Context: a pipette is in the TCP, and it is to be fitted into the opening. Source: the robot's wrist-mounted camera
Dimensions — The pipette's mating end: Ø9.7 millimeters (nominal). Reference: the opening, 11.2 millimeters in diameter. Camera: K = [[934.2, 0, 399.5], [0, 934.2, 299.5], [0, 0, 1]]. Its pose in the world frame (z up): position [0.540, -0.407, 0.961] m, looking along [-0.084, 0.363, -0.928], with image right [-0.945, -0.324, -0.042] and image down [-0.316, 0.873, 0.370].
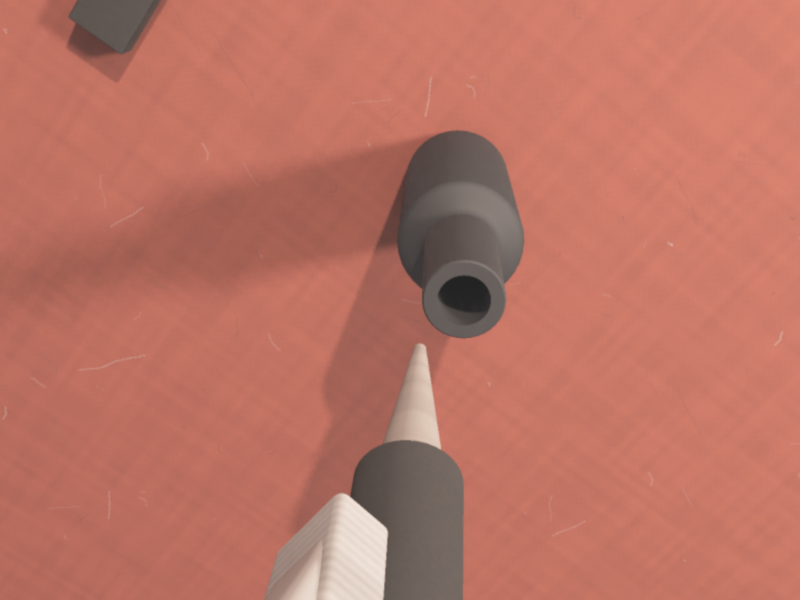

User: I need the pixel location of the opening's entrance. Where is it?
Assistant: [464, 300]

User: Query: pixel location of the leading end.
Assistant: [419, 348]

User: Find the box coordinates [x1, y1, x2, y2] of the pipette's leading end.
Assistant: [413, 343, 425, 353]

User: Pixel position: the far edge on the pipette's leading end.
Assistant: [420, 353]

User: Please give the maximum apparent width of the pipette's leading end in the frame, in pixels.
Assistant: 12 px

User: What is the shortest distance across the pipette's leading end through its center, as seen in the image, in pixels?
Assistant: 10 px

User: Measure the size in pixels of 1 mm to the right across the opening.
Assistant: 4.9

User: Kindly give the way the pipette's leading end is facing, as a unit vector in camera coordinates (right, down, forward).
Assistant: [0.06, -0.49, 0.87]

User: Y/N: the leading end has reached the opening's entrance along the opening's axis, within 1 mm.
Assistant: No

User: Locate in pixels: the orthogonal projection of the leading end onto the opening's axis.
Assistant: [469, 395]

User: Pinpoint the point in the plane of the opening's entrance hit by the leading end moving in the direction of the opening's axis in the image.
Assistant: [424, 261]

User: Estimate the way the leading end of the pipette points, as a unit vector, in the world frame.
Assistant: [0.02, -0.13, -0.99]

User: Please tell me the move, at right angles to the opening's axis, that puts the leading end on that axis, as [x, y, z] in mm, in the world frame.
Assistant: [-10.5, 5.2, 0.0]

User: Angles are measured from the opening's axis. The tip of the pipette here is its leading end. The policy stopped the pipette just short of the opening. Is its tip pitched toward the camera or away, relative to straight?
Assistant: Its tip is pitched toward the camera.

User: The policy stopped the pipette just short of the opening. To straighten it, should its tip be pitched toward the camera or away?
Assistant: Its tip should be pitched away from the camera.

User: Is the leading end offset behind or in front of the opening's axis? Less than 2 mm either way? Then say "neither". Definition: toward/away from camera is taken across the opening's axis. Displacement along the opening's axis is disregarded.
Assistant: In front

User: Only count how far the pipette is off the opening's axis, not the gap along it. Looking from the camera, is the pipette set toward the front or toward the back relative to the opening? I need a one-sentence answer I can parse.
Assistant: It is set toward the front.
